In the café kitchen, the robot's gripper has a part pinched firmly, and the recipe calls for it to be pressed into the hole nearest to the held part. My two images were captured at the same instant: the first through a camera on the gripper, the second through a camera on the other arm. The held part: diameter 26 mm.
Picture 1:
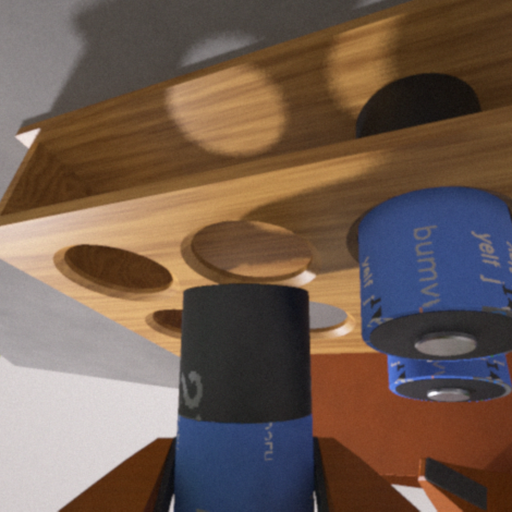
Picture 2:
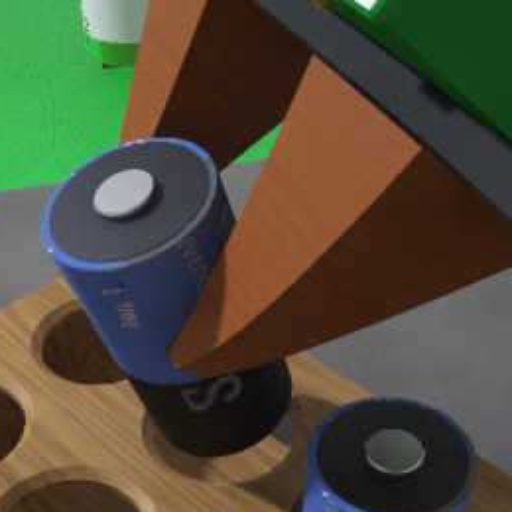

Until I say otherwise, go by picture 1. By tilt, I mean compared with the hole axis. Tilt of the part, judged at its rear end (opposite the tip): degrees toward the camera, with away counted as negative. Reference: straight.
-17°

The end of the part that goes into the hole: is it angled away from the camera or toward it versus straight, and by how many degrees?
Toward the camera, 17°

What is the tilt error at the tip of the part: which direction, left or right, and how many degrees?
Left, 7°

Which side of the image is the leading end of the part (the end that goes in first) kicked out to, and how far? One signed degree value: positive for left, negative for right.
7°
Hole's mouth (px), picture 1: [250, 261]
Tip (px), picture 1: [246, 291]
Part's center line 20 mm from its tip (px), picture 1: [245, 392]
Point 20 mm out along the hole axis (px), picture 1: [239, 351]
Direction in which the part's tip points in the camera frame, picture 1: [0.00, -0.97, 0.23]
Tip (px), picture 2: [222, 395]
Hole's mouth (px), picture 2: [223, 423]
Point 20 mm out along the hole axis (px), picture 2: [221, 342]
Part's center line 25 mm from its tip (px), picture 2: [181, 310]
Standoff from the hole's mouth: 7 mm
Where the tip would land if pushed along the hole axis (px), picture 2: [223, 423]
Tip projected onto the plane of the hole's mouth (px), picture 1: [250, 261]

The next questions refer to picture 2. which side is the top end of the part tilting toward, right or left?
left

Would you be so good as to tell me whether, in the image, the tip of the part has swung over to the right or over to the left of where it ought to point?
It has swung 14° over to the right.
